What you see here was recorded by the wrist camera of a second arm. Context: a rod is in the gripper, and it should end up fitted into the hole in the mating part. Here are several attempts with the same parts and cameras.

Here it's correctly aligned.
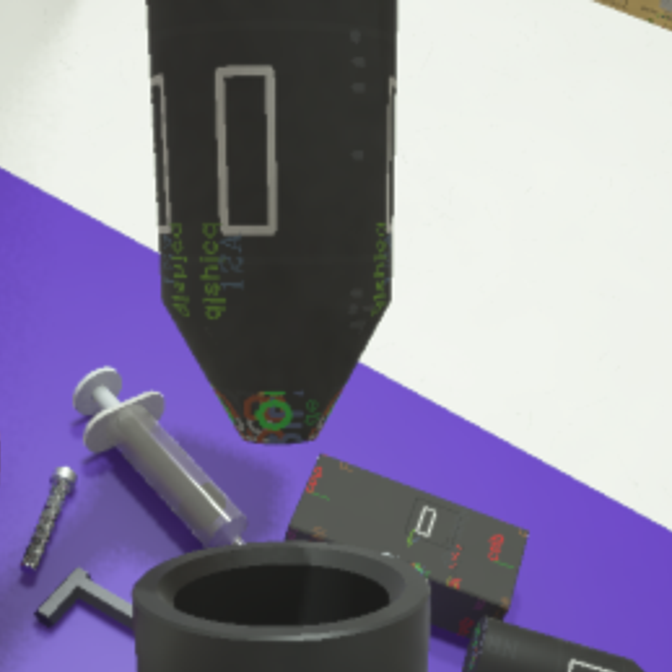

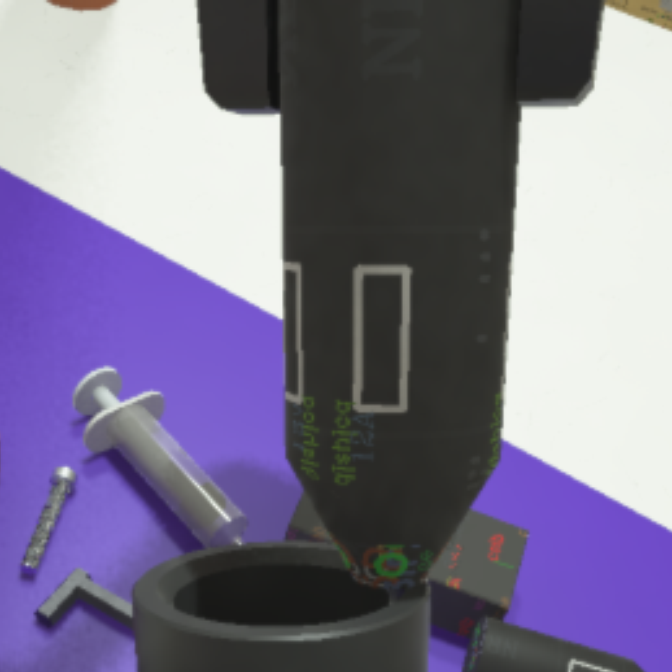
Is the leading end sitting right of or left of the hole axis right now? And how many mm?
right, 12.2 mm
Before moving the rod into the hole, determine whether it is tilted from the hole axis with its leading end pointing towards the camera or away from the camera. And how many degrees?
0°
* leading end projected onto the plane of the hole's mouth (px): (389, 578)

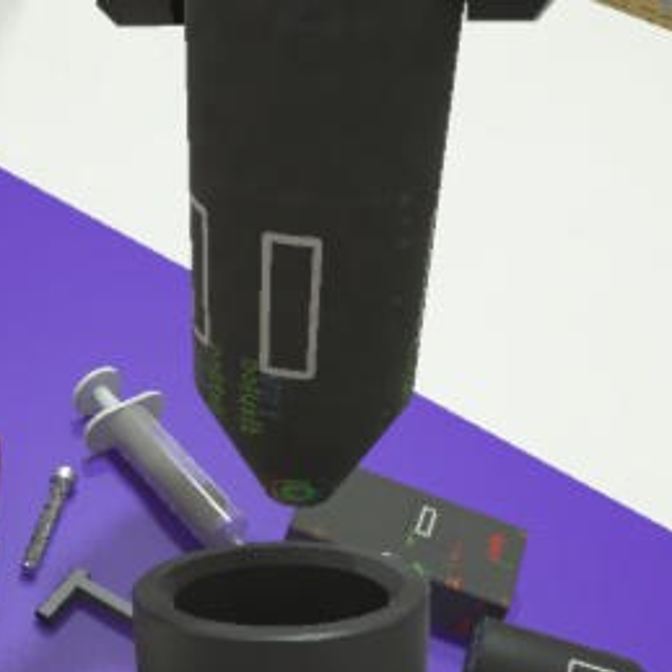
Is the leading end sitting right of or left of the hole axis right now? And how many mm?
right, 2.1 mm
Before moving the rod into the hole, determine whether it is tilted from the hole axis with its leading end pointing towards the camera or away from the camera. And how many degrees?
away, 22°
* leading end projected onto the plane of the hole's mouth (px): (299, 564)

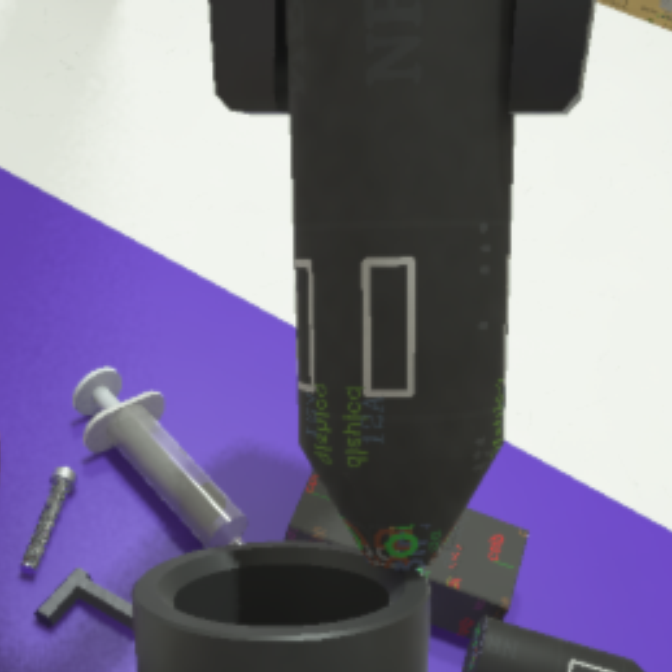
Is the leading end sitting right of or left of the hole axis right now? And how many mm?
right, 13.7 mm
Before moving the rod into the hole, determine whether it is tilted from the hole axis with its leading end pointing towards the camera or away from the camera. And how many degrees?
towards, 2°
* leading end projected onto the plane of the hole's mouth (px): (400, 561)

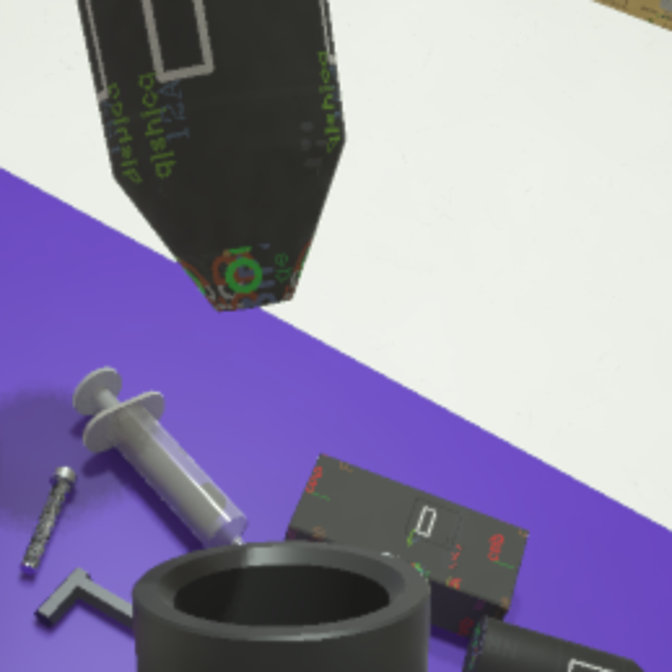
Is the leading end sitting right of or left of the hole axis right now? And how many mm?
left, 2.3 mm
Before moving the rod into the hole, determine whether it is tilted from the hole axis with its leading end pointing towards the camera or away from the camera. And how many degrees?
0°
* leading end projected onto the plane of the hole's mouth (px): (260, 577)

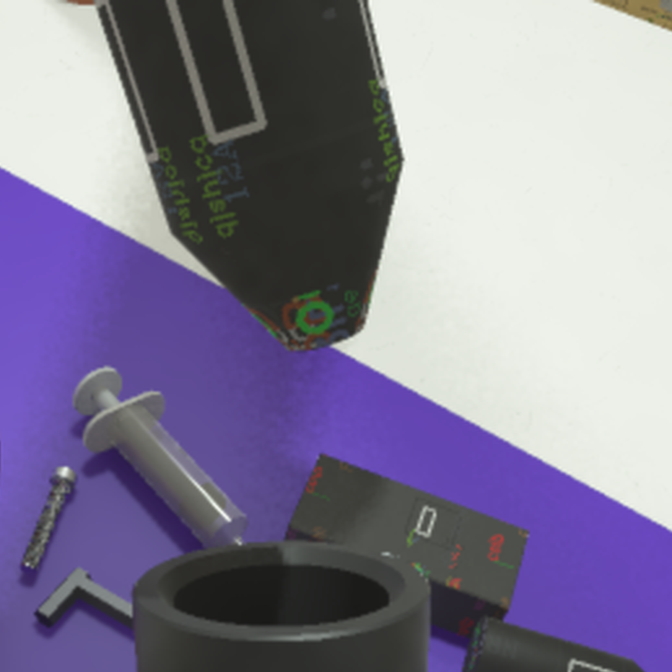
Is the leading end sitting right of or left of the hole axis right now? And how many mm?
right, 4.9 mm
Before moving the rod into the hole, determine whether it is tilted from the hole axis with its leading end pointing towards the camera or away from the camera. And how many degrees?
away, 6°
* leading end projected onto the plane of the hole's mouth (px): (325, 586)
